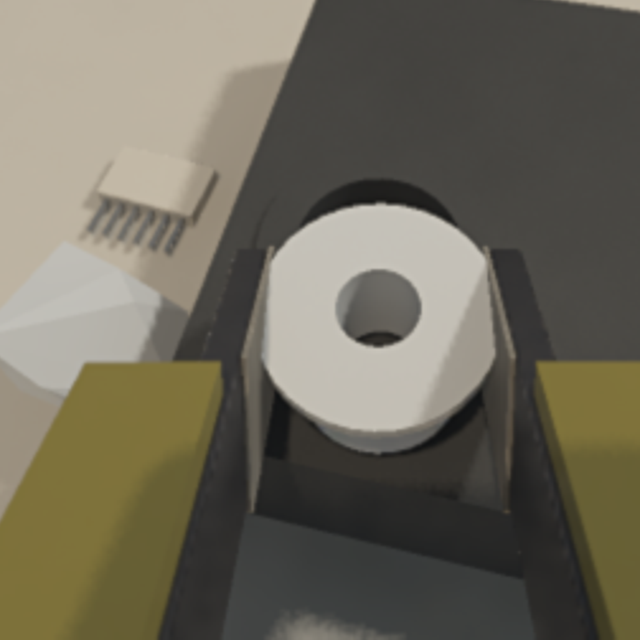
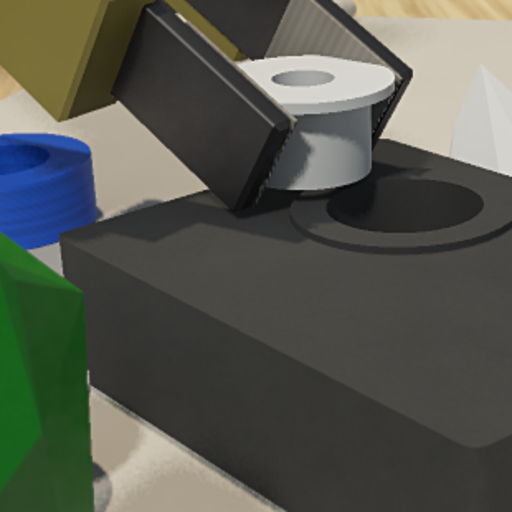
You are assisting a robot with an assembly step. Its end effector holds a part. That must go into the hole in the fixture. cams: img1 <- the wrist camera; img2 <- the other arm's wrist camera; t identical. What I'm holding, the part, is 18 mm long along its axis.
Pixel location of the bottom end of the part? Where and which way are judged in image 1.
(380, 367)
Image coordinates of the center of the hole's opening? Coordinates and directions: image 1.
(378, 247)
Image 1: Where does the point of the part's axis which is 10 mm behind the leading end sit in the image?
(379, 334)
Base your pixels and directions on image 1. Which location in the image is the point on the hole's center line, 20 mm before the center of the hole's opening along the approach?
(378, 177)
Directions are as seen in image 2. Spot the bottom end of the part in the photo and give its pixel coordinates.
(305, 168)
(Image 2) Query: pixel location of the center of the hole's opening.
(404, 204)
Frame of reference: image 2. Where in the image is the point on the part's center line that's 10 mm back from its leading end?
(303, 118)
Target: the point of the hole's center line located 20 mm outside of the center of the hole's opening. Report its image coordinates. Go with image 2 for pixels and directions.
(402, 99)
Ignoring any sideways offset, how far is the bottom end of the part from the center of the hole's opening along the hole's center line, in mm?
3.1 mm
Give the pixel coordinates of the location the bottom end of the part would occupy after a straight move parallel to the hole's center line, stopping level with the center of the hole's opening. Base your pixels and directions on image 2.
(305, 183)
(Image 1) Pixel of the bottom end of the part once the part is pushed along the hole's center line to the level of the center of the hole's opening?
(380, 376)
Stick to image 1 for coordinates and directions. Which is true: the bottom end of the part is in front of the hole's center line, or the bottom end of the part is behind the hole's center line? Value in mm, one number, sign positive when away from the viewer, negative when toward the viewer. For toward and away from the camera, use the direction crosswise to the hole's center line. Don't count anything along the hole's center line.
-23.1
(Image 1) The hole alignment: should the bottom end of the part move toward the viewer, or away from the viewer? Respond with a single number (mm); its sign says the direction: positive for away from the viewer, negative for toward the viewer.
+23.1
